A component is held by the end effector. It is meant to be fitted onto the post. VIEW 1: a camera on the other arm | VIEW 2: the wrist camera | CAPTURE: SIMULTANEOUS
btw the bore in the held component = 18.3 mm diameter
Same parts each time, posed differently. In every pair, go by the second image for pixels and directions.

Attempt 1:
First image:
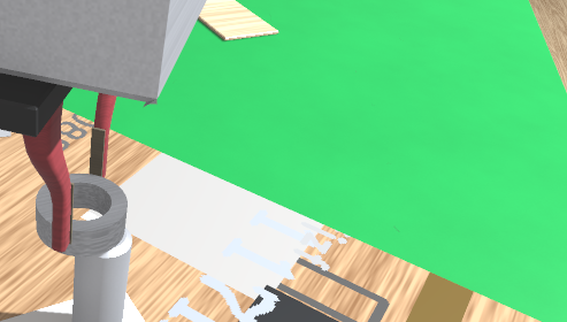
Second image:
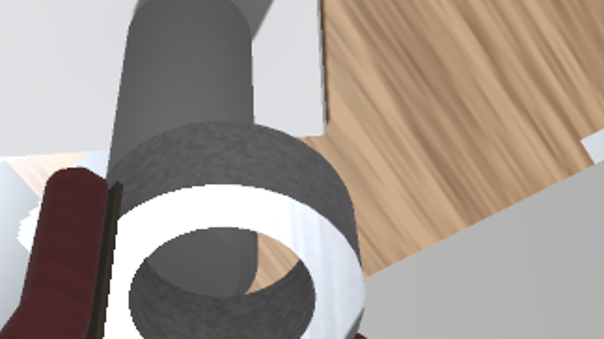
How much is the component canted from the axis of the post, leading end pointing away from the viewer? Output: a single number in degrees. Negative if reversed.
0
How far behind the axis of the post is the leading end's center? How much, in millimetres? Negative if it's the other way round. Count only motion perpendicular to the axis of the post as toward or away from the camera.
-6.3
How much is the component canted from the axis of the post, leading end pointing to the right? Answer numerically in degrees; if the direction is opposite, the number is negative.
0
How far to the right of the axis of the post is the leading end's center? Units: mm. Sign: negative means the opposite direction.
4.9
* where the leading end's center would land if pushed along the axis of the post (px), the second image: (223, 228)

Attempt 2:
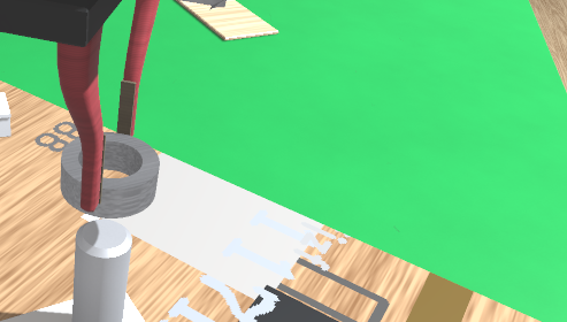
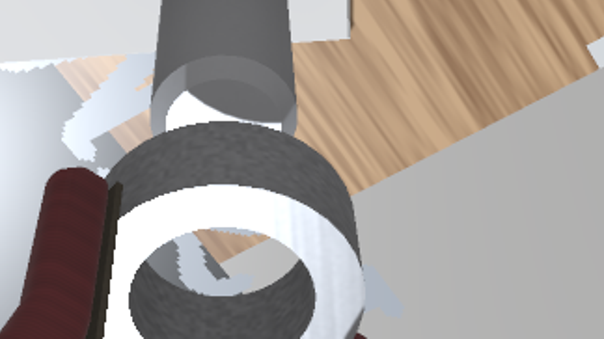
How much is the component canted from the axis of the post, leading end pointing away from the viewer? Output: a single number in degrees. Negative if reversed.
0
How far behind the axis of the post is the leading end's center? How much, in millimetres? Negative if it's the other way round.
0.0
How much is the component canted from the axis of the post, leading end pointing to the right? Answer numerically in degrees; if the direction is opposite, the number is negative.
0
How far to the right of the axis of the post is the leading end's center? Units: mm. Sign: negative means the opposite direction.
0.0
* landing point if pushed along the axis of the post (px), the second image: (223, 128)
